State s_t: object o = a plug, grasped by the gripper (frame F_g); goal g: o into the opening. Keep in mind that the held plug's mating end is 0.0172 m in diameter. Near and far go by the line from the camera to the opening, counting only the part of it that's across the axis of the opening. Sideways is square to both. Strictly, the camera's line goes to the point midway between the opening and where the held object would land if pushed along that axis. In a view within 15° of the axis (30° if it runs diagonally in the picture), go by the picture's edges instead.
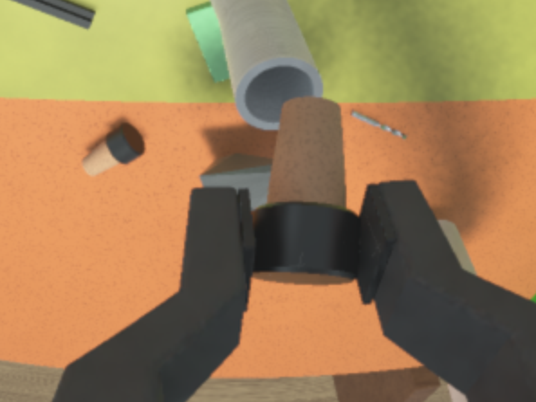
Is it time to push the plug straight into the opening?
No. Tilt the plug's tail end 20° right and 25° closer to the camera, pivoting on its tip. Move the plug 6 mm left and 1 mm farther from the camera. Then slide it straight in.

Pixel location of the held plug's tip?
[311, 109]

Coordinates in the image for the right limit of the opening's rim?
[313, 83]

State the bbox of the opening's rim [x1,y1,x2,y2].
[244, 65, 313, 122]

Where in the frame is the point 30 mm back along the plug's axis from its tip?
[303, 236]

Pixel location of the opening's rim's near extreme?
[269, 68]

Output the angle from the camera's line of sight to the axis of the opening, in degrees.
38°

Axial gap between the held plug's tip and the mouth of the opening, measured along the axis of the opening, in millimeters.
10 mm

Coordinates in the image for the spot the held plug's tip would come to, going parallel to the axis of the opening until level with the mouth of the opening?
[302, 83]
